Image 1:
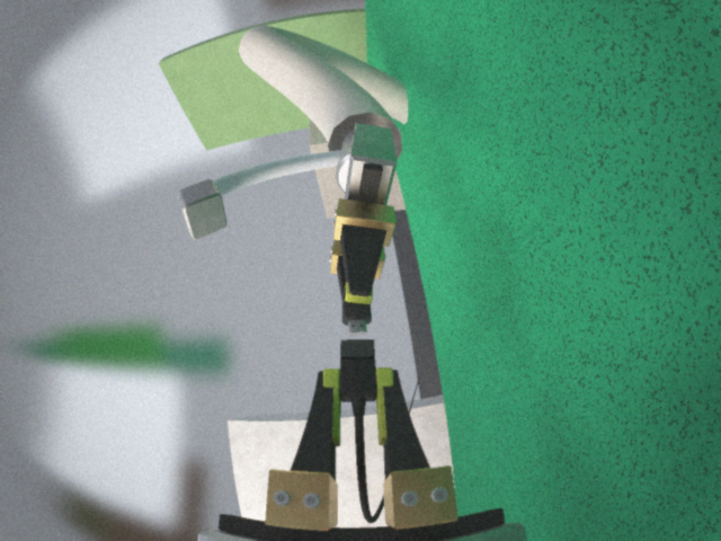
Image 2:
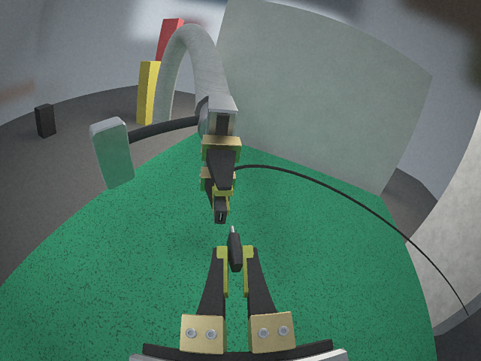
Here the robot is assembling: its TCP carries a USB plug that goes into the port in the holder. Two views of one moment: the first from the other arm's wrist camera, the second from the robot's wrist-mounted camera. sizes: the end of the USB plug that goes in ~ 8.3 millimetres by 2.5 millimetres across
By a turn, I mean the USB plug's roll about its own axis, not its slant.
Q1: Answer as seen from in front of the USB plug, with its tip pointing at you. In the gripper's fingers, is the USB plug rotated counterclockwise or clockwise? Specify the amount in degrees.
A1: Counterclockwise, 10°
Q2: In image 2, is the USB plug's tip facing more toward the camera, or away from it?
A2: Away
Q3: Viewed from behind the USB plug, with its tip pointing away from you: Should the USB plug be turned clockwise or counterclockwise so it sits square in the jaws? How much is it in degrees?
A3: Counterclockwise, 10°
